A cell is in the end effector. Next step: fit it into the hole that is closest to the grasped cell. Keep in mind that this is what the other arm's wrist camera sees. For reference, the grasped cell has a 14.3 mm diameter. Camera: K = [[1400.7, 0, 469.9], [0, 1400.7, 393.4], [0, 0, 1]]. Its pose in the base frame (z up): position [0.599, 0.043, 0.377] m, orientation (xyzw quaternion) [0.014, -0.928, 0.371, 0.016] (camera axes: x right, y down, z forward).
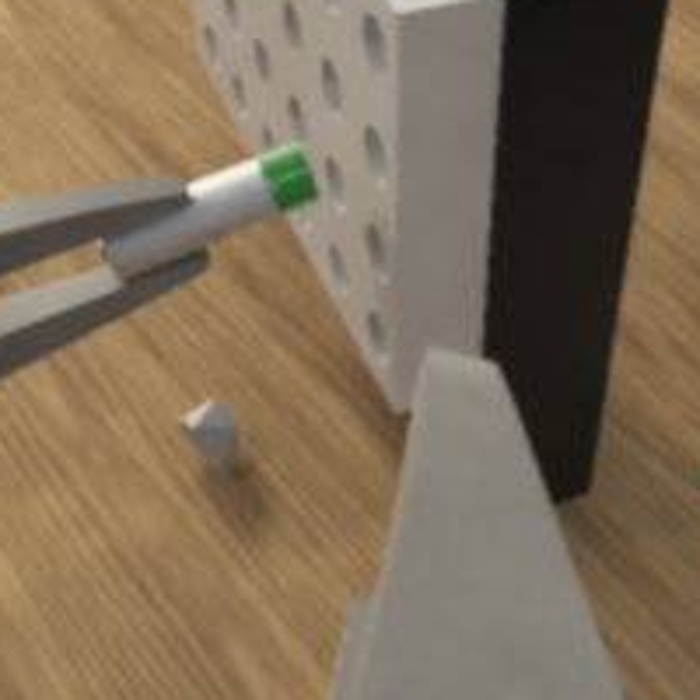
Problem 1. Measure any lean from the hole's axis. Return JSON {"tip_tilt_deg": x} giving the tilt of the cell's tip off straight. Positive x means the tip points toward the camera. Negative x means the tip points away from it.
{"tip_tilt_deg": 10}

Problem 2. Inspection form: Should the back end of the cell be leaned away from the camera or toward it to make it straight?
The back end should be leaned 10° toward the camera.

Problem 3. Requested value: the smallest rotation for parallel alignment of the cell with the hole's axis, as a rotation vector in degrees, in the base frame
[5, -12, 3]

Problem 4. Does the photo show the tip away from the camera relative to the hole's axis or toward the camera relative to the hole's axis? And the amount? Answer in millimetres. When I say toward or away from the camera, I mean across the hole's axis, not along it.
Hard to tell from this view: somewhere between 7.0 mm toward and 6.0 mm away. I'd look again from closer, or from another side.

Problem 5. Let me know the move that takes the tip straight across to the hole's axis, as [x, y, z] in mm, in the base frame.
[0.1, -0.1, -0.1]

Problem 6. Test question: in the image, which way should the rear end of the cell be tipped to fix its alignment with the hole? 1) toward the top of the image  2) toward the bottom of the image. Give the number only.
1

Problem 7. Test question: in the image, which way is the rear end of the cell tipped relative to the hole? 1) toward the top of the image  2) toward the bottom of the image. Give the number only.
2

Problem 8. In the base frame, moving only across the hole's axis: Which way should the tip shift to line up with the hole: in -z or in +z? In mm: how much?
-z, 0.1 mm

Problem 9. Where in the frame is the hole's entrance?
[375, 156]

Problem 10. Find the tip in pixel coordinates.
[310, 171]

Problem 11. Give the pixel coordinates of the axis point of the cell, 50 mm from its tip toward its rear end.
[106, 251]

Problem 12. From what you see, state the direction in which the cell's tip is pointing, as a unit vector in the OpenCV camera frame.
[0.92, -0.38, 0.11]

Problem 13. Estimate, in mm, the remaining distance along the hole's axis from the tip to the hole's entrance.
16.3 mm

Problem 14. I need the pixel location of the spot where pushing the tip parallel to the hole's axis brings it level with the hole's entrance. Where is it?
[376, 156]
